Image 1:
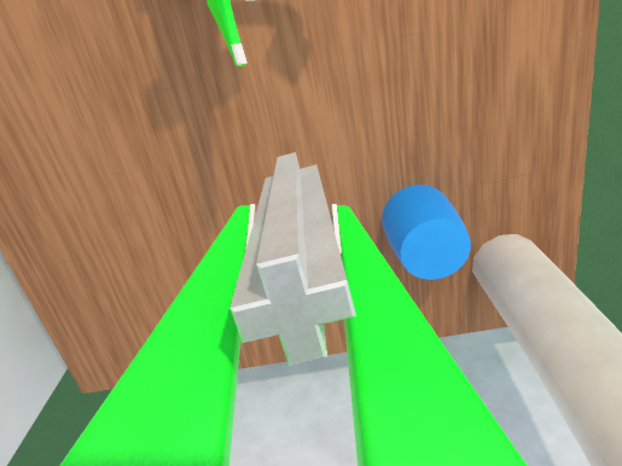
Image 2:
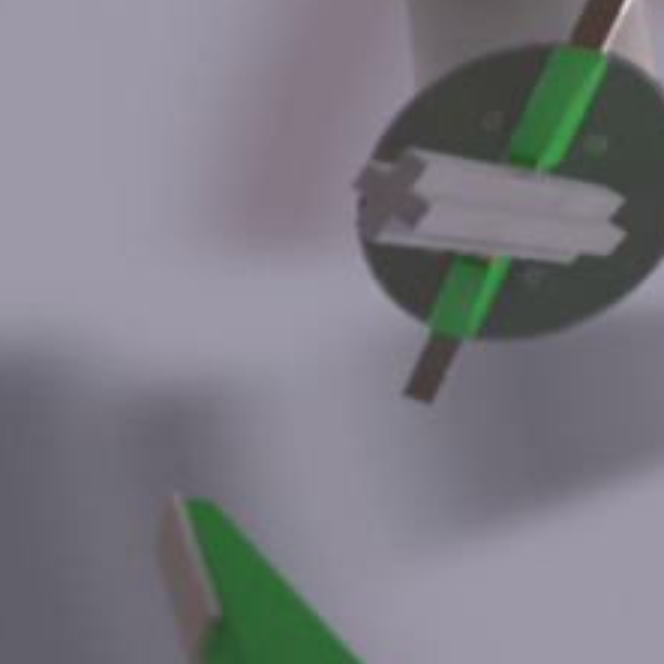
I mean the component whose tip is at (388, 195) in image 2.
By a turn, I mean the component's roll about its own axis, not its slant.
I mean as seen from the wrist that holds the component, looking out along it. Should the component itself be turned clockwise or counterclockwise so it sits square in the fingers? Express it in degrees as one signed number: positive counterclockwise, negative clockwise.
-15.0
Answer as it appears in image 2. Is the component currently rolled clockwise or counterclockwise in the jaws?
Clockwise
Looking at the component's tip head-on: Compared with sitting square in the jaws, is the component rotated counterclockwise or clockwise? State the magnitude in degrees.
Clockwise, 15.0 deg
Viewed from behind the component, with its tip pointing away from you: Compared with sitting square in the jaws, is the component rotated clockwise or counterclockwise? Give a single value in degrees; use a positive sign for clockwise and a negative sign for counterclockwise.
-15.0
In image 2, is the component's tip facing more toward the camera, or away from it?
Toward
